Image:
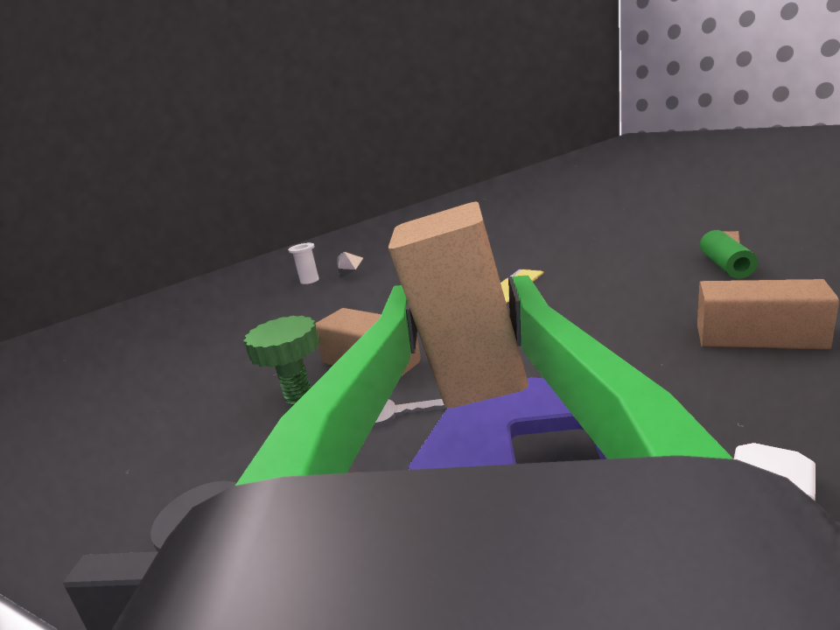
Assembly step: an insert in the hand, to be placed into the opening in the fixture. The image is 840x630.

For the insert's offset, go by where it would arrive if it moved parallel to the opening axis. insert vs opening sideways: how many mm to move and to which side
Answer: 22.7 mm, right
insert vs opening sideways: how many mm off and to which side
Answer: 22.7 mm, left
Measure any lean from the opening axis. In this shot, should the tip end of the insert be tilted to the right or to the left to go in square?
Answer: It should be tilted to the left.
